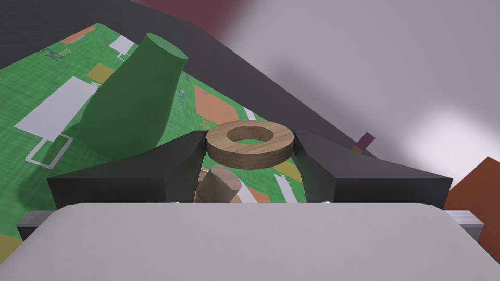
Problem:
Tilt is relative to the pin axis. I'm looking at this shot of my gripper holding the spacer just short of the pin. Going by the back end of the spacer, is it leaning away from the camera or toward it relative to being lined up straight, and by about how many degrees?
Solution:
Toward the camera, 11°

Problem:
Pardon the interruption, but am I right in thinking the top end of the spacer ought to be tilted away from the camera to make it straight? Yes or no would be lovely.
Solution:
Yes

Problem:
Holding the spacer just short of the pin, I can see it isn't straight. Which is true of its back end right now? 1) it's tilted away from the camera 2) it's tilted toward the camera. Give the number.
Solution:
2

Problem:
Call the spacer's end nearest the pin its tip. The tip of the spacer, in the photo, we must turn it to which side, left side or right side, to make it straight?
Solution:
left

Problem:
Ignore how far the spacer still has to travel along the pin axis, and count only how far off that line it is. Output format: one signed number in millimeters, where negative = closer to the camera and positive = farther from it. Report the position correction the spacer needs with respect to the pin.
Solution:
5.5

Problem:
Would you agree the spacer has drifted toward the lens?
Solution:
Yes

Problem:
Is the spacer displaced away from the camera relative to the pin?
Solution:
No
